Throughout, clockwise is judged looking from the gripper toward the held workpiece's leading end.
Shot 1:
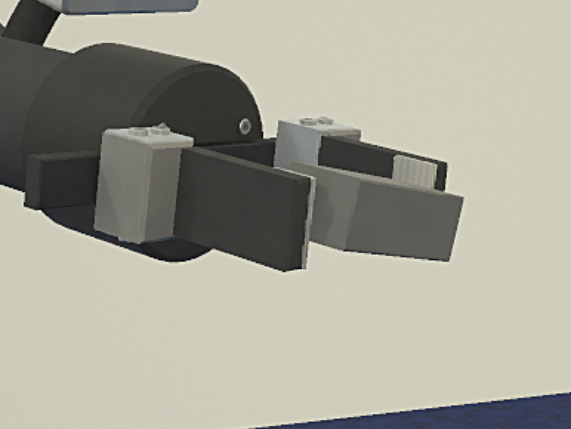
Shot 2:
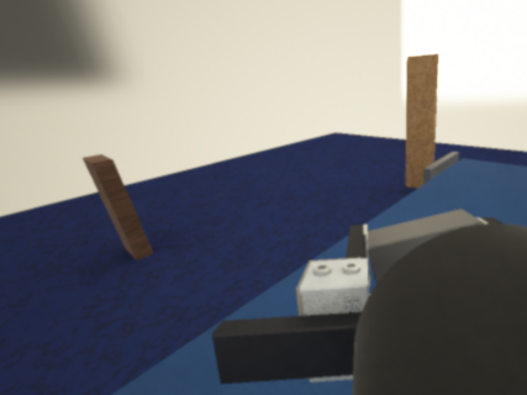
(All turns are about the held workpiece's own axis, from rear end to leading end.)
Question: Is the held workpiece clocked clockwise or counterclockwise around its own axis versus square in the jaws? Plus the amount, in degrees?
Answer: 10 degrees counterclockwise
